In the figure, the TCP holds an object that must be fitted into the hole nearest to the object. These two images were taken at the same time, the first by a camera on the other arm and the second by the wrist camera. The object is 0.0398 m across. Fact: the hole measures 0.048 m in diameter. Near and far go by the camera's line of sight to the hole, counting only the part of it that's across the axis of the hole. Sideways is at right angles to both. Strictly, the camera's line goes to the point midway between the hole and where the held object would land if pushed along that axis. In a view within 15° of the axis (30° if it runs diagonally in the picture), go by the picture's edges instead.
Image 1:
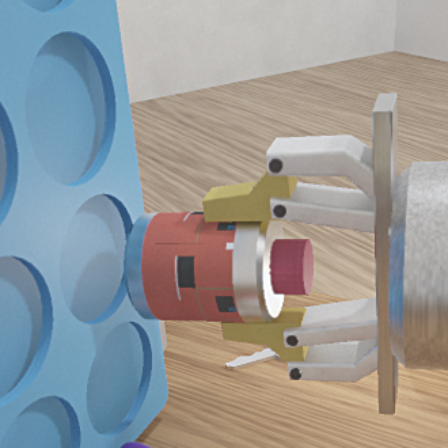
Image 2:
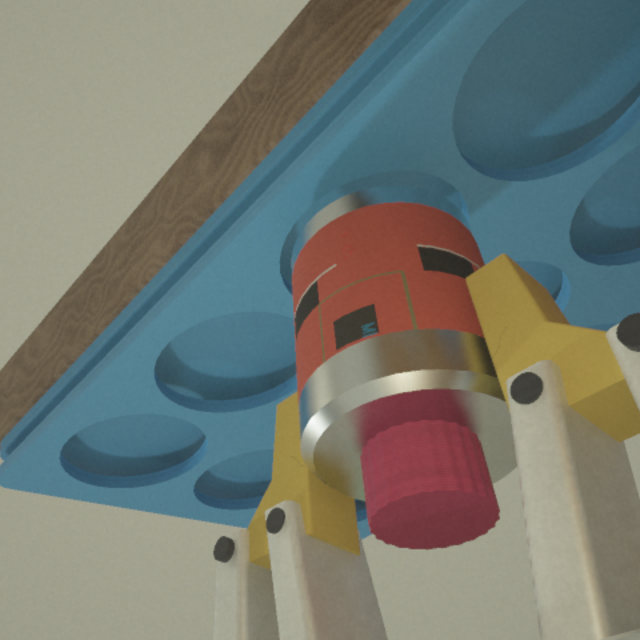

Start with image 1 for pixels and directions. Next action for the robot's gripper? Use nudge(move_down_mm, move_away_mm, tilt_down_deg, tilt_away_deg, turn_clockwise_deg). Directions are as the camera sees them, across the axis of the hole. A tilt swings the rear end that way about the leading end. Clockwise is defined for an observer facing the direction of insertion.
nudge(0.3, -11.2, 9, -7, 0)
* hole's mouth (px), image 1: (100, 260)
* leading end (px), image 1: (144, 266)
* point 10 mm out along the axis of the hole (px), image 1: (123, 264)
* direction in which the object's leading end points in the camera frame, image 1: [-0.97, -0.03, 0.26]
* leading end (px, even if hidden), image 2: (380, 254)
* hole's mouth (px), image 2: (374, 250)
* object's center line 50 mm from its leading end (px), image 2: (419, 450)
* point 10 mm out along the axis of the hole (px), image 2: (386, 279)
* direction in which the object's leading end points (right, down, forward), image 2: [0.00, -0.71, 0.70]
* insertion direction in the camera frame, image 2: [-0.18, -0.74, 0.64]
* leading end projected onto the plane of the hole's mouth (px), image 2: (365, 219)
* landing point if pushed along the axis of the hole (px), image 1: (117, 262)
